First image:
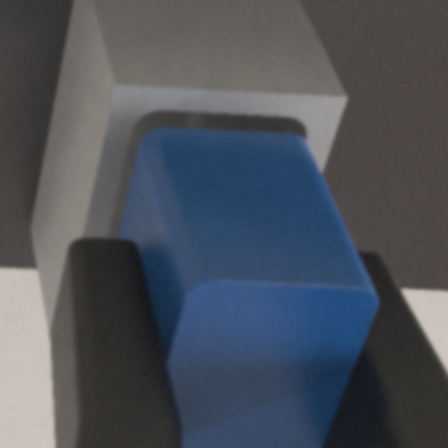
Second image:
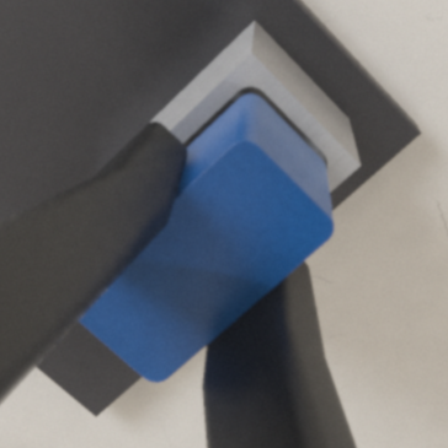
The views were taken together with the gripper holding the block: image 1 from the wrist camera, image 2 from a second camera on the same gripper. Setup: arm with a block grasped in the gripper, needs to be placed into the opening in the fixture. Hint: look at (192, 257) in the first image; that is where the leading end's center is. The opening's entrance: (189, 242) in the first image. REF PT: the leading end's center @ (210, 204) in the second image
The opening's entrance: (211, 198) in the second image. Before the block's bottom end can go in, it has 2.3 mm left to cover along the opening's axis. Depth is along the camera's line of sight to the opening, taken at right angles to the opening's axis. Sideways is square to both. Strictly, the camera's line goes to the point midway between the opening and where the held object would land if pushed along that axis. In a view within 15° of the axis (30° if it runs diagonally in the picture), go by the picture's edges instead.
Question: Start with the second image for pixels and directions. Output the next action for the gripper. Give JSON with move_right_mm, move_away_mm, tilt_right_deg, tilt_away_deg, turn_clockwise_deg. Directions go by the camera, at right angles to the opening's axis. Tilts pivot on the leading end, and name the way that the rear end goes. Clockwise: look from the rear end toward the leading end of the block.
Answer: {"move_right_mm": -0.1, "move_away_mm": 0.0, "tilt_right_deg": 0, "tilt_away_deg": 0, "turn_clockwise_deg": 0}
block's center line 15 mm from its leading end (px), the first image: (224, 358)
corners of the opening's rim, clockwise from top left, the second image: (90, 231), (251, 78), (335, 165), (174, 307)
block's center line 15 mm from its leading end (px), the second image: (203, 244)
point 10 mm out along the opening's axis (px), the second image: (206, 223)
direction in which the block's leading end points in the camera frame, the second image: [0.01, -0.38, 0.92]
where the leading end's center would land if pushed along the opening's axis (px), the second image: (211, 199)
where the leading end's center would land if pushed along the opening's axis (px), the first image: (188, 242)
